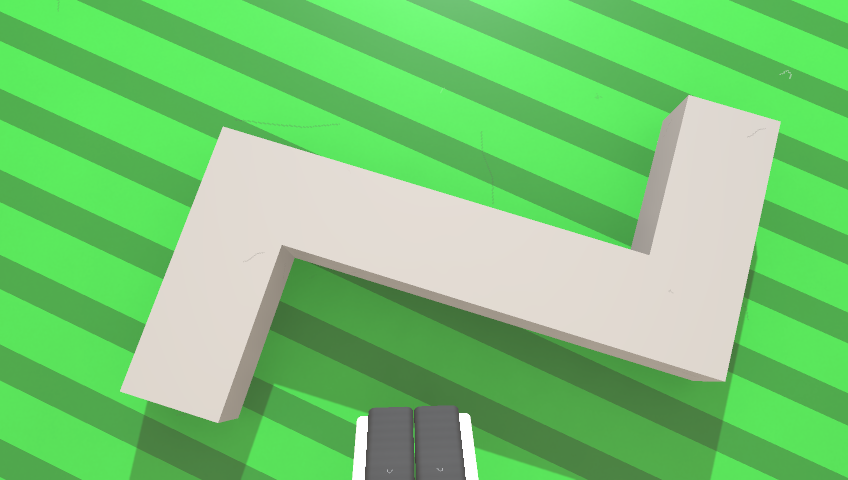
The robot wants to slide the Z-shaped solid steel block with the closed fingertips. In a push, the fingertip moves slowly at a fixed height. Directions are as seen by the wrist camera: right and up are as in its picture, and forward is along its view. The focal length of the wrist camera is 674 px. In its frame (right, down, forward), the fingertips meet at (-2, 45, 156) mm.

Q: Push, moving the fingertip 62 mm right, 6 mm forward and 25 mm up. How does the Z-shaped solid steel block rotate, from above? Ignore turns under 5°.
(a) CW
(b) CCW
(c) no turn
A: b
